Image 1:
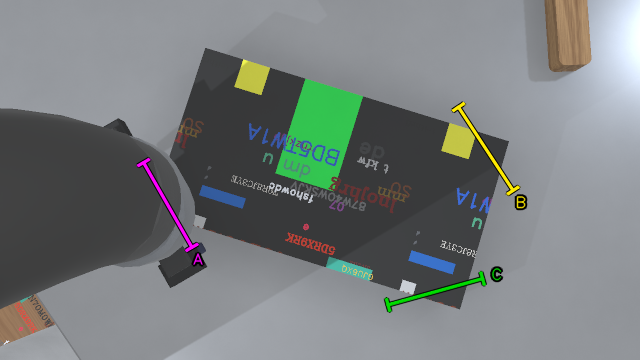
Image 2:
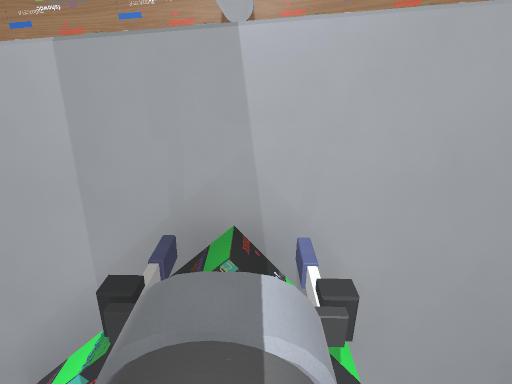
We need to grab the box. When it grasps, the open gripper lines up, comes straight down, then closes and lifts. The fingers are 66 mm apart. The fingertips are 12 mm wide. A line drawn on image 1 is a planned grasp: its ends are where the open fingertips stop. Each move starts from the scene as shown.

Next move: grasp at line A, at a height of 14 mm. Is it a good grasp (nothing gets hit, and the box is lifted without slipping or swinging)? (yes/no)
no

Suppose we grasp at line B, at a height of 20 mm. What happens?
It slips out as the fingers close.

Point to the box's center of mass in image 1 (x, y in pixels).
(330, 178)
